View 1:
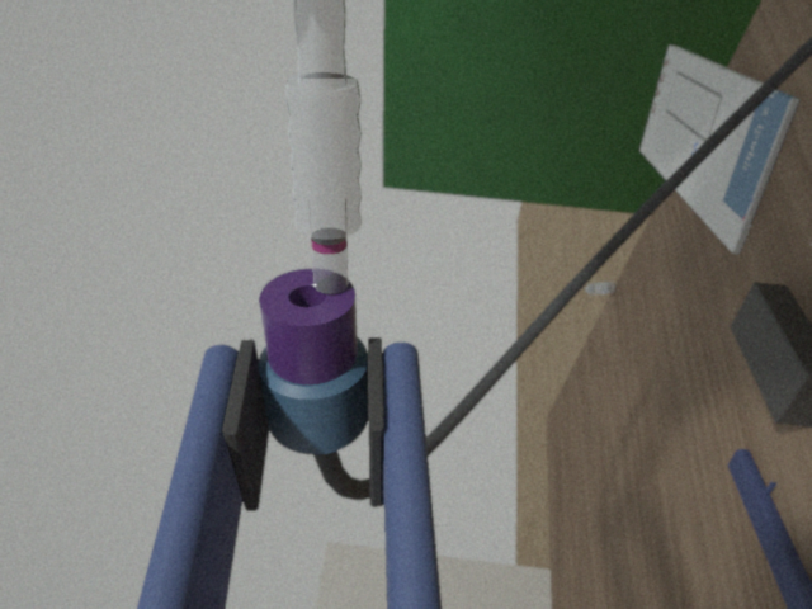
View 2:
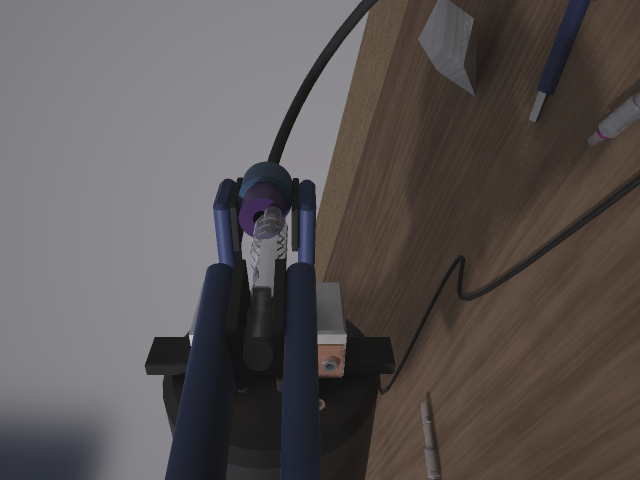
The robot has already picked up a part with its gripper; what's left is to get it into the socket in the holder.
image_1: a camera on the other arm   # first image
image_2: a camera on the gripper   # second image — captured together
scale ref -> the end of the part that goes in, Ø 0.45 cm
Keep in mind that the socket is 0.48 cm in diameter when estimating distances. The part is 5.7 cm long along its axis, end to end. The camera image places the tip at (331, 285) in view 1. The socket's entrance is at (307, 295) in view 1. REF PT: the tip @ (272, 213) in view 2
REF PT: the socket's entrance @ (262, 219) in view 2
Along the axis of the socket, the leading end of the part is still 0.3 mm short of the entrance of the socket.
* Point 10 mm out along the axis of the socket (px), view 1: (301, 228)
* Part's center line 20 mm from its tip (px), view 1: (325, 137)
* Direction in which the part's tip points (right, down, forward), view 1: [-0.04, 0.82, 0.57]
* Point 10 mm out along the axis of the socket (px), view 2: (259, 237)
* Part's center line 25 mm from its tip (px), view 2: (268, 258)
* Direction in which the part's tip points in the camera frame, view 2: [-0.05, -0.45, 0.89]
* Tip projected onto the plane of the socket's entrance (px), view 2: (273, 213)
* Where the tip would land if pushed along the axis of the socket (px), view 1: (331, 286)

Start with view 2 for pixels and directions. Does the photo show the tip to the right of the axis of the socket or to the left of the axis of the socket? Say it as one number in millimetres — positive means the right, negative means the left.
3

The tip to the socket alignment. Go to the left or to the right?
Left

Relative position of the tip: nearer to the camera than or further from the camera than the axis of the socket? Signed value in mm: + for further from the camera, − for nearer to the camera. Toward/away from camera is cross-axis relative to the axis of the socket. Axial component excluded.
-2

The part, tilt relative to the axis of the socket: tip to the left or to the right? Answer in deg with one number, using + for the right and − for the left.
0

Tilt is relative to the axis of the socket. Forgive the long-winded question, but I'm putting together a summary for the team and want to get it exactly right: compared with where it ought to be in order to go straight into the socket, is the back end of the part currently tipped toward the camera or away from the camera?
Toward
